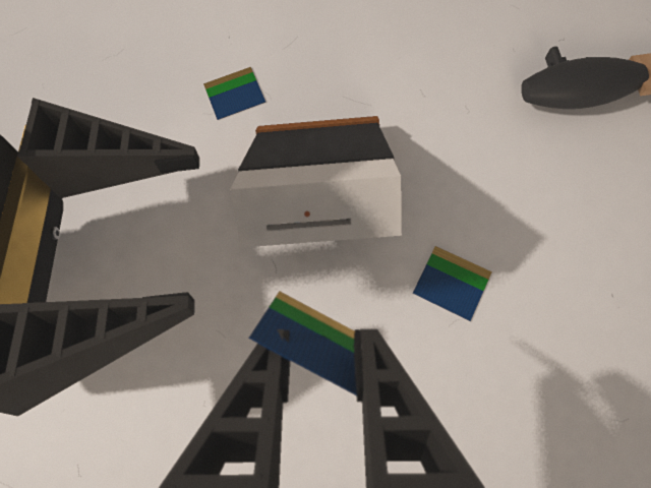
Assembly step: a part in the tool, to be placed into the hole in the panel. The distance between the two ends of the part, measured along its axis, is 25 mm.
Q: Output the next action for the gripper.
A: Swing the part's rear end 10 degrees to the right and 9 degrees away from the viewer, pivoting on its leading end. Twist it 31 degrees anticlockwise, as seen from its rear end. Move the part 5.6 mm to the left and 6.8 mm toward the viewer. Then push it straight in.
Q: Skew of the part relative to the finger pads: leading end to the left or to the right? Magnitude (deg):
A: Right, 9 degrees
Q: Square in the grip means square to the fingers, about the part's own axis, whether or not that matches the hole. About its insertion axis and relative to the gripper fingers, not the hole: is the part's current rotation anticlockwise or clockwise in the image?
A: clockwise
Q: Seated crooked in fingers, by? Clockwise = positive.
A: +27°
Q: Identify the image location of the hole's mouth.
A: (308, 224)
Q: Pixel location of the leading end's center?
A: (324, 316)
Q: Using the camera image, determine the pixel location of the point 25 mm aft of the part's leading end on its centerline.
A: (305, 367)
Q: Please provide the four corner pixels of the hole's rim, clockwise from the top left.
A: (266, 225), (350, 218), (350, 224), (266, 230)
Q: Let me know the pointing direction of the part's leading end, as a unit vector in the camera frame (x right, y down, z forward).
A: [0.16, -0.30, 0.94]
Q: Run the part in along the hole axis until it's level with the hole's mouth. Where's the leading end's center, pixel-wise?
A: (324, 243)
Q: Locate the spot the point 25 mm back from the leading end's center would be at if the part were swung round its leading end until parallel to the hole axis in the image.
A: (324, 382)
